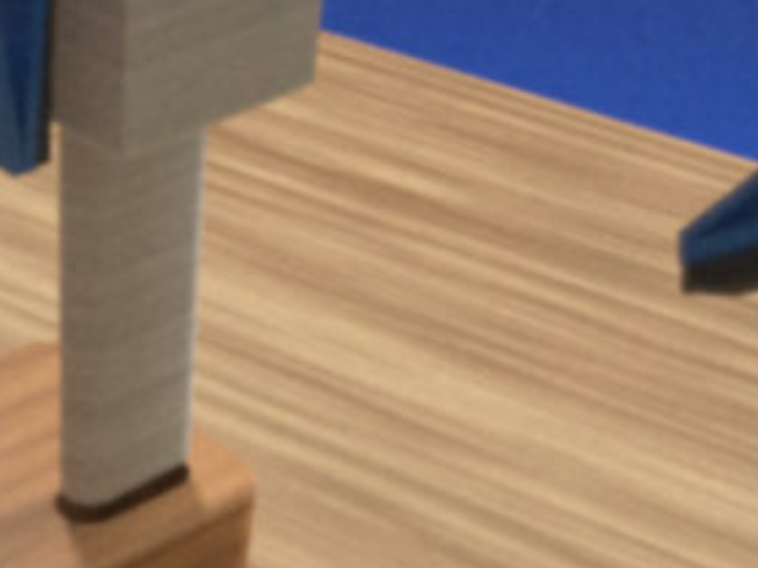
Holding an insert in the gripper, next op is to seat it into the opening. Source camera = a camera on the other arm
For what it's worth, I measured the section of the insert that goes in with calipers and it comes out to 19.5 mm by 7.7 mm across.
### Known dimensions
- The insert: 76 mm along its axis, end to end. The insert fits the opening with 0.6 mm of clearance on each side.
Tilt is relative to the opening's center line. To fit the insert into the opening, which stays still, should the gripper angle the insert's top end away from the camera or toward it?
Angle the top end 2 degrees away from the camera.
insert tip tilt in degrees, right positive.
2
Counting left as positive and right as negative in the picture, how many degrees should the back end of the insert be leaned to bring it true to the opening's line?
-2°
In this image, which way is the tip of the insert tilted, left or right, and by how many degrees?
Right, 2 degrees
